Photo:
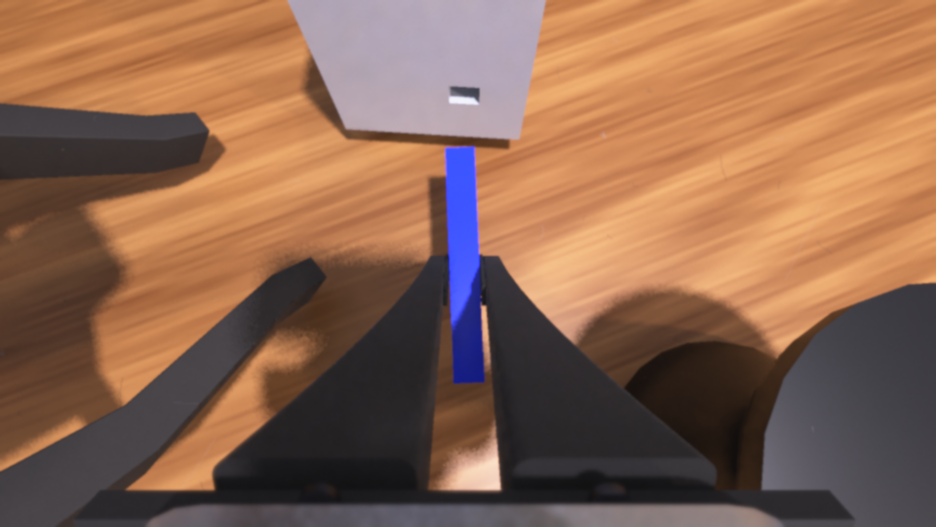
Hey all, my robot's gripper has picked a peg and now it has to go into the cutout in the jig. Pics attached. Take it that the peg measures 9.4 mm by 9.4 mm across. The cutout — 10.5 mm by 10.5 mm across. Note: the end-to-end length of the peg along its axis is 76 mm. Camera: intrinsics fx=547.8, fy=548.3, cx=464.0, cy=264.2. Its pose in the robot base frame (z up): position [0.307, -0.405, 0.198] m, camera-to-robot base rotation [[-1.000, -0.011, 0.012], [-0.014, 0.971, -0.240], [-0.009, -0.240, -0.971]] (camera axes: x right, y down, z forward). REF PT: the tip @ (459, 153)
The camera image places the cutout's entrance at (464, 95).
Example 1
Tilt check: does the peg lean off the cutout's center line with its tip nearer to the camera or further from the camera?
Nearer

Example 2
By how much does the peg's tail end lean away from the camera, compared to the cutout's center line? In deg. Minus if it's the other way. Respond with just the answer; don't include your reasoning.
3
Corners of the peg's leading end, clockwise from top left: (445, 148), (474, 147), (473, 157), (446, 158)
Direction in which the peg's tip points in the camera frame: [-0.04, -0.98, 0.18]

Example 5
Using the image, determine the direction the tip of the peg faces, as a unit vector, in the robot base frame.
[0.05, -1.00, 0.06]

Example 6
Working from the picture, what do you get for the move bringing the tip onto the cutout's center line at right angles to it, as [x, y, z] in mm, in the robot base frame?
[0.0, 0.0, 1.8]
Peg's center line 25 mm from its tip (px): (462, 225)

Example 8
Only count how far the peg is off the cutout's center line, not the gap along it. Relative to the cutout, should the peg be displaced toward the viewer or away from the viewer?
Toward the viewer

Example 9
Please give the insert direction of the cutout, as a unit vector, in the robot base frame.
[-0.06, -1.00, 0.00]

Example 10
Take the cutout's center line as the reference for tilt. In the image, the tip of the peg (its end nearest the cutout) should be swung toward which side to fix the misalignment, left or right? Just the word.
right

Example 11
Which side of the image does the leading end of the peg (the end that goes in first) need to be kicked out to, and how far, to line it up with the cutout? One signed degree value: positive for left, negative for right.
-6°
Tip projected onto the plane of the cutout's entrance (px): (464, 98)
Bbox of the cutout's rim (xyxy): [448, 86, 479, 104]
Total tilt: 7°
